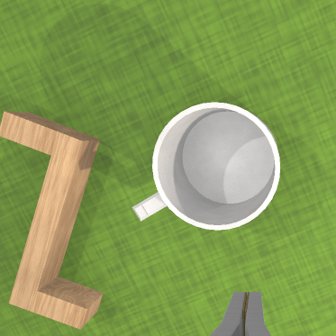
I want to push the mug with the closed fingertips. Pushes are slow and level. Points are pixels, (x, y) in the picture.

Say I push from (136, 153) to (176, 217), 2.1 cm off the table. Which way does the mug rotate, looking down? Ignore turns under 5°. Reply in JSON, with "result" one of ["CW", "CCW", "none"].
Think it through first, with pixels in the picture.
In the picture, it goes mostly down.
The center of mass is at (218, 165).
The push's line passes left of the center of mass.
Pushing down, left of the center of mass, turns it counterclockwise.
Answer: {"result": "CCW"}
